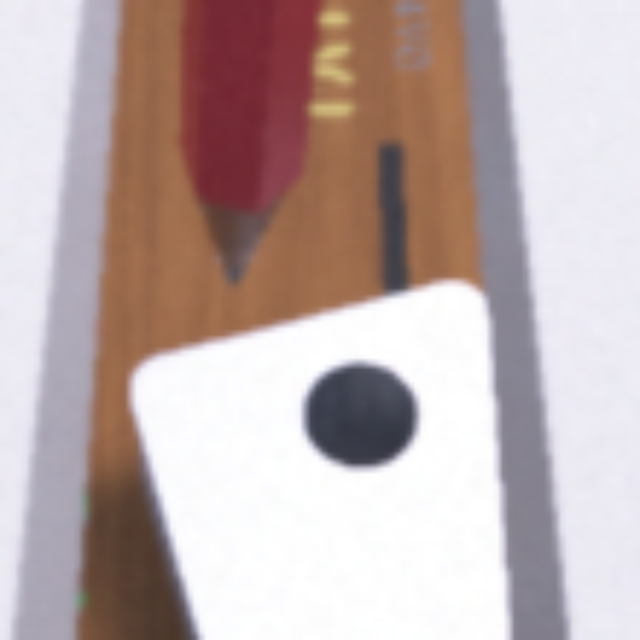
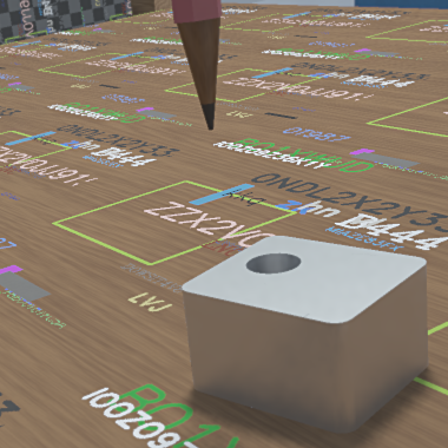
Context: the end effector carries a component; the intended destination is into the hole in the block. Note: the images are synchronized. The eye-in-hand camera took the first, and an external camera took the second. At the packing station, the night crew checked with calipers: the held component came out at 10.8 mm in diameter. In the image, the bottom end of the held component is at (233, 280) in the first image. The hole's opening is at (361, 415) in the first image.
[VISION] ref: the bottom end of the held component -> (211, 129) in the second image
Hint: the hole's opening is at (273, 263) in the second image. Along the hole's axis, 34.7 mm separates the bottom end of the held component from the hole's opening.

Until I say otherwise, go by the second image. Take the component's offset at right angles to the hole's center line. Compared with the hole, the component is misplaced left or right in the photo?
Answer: Left
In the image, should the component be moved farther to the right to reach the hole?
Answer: Yes
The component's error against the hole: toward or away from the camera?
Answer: Toward
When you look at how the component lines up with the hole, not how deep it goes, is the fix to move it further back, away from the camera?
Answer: Yes
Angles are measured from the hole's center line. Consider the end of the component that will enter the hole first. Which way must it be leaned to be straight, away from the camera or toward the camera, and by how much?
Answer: Away from the camera, 4°
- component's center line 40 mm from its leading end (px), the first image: (248, 56)
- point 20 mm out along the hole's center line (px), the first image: (370, 346)
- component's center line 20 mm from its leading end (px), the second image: (200, 34)
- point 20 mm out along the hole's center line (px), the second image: (266, 180)
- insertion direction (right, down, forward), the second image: [0.14, 0.92, 0.37]
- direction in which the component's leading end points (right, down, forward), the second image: [0.14, 0.94, 0.31]
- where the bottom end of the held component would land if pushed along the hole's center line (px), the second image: (226, 279)
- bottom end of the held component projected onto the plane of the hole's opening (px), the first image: (233, 406)
